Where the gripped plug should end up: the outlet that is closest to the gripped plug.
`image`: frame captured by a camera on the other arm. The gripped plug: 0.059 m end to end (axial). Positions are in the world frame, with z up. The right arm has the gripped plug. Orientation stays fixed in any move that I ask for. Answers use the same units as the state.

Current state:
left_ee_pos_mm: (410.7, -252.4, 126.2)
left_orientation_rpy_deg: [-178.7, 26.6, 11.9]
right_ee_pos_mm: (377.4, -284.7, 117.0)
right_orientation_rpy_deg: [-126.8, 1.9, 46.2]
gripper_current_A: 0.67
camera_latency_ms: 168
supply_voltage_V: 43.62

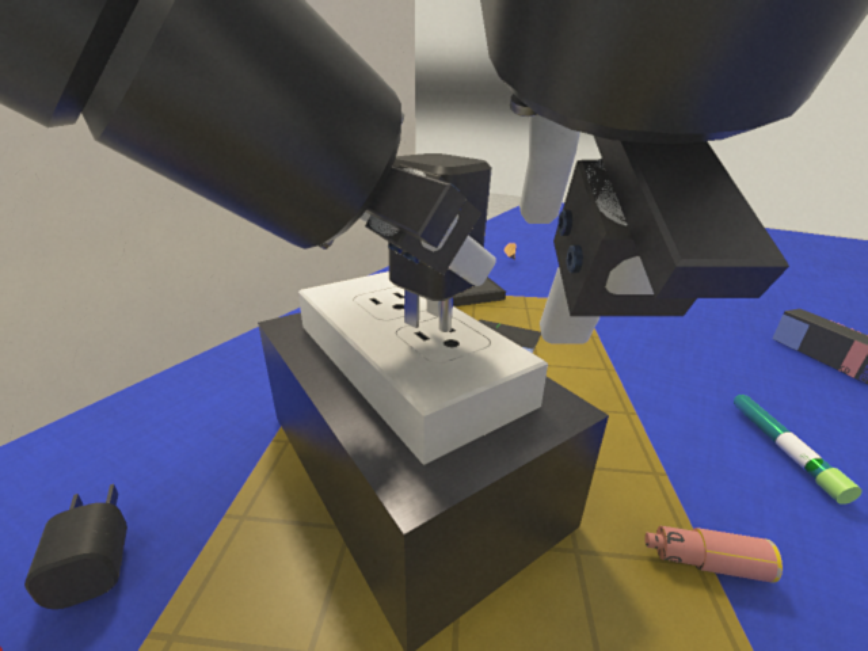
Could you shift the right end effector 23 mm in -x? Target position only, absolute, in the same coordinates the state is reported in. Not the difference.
(354.4, -284.7, 117.0)
